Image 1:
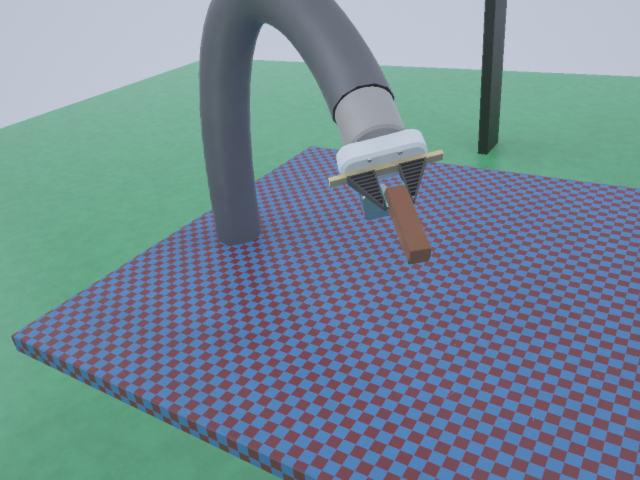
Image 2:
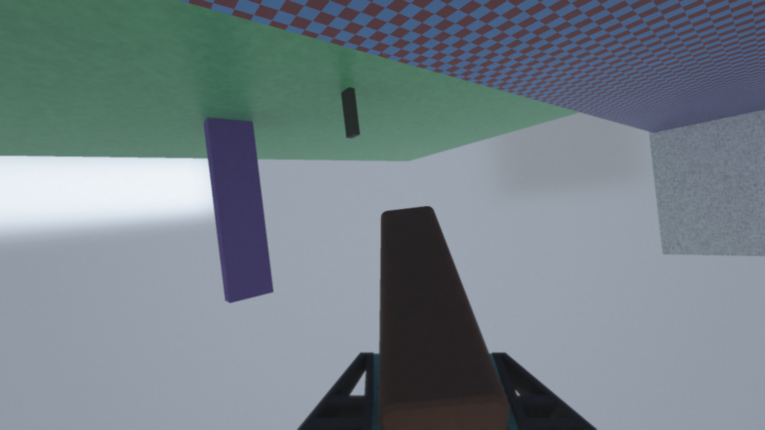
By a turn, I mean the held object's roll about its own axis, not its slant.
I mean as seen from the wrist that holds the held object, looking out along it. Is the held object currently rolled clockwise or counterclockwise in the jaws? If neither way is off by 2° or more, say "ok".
Counterclockwise

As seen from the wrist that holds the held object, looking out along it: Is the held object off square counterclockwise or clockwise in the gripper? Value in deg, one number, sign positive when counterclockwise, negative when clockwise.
7

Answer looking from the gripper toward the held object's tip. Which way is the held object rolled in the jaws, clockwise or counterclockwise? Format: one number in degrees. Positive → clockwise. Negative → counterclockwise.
-7

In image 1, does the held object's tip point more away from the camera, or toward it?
Toward

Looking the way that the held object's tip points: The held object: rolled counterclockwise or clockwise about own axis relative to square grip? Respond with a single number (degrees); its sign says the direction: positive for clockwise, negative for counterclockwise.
-7
